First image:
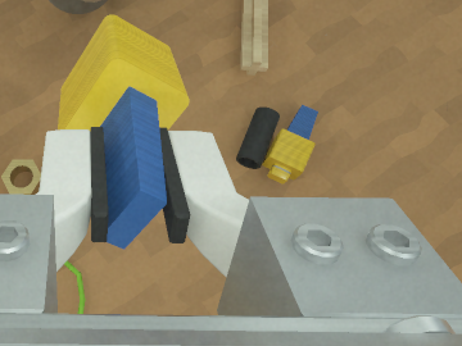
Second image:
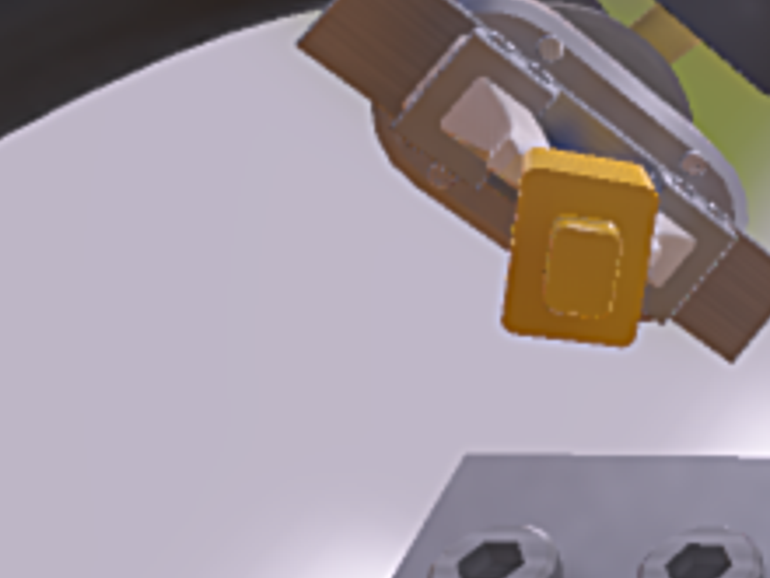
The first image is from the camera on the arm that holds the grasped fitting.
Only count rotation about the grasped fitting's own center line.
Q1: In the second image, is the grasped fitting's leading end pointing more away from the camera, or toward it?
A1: toward
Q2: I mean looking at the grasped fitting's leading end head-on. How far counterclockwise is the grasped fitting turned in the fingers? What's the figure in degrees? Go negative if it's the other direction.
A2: +30
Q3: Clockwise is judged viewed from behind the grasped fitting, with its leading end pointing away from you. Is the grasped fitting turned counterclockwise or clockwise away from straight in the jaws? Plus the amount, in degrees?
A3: clockwise, 30 degrees
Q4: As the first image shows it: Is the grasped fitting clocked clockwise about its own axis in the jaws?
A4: yes
